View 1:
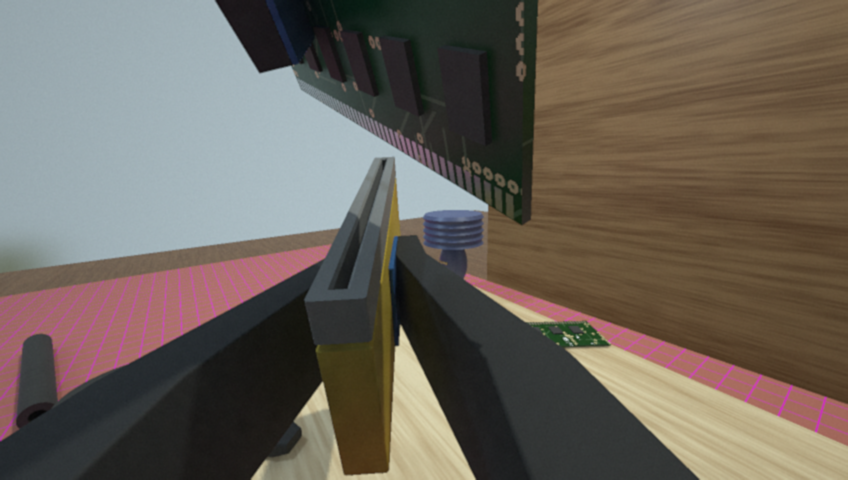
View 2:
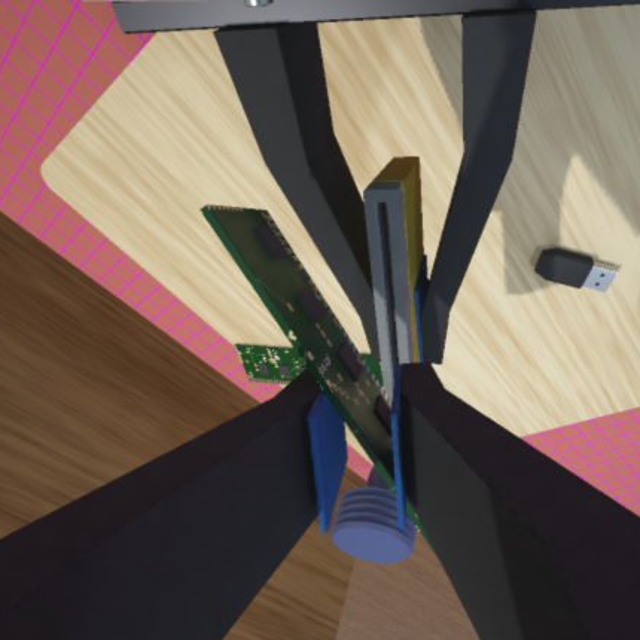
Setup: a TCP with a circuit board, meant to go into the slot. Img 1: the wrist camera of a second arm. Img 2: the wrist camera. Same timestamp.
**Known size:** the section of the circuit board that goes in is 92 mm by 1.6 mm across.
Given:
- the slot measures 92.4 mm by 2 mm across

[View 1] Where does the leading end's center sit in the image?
(367, 127)

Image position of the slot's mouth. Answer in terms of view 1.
(372, 191)

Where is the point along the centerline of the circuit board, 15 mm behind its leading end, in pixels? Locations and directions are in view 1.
(343, 52)

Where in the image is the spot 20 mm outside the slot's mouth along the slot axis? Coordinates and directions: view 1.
(363, 109)

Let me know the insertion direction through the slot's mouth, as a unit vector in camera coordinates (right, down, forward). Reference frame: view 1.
[0.04, 0.91, 0.41]

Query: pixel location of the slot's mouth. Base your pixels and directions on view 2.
(395, 370)

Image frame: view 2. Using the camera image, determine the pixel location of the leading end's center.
(375, 382)

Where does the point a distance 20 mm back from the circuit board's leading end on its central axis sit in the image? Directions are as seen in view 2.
(367, 412)

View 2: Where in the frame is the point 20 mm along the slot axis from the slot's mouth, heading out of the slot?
(380, 416)

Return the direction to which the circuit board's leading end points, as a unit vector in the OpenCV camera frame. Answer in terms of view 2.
[-0.02, -0.26, 0.97]

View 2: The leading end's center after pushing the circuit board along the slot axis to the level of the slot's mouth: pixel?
(388, 346)

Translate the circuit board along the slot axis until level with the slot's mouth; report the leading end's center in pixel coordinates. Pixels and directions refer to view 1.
(375, 200)

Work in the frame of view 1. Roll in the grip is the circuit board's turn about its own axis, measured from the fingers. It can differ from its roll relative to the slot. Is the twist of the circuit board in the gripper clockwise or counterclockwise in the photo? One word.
counterclockwise

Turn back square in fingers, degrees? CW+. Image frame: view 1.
+28°

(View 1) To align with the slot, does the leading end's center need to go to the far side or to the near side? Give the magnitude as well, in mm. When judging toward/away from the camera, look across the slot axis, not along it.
8 mm to the far side

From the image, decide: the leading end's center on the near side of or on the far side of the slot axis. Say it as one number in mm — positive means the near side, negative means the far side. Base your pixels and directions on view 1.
8

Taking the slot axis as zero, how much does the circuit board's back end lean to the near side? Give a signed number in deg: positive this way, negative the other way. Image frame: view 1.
17

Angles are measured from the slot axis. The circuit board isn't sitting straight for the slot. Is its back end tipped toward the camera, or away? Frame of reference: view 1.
Toward

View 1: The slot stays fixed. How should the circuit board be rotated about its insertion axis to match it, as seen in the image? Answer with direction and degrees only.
clockwise 29 degrees

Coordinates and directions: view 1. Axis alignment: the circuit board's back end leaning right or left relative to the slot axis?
left

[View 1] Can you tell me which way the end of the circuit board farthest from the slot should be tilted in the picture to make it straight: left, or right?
Right
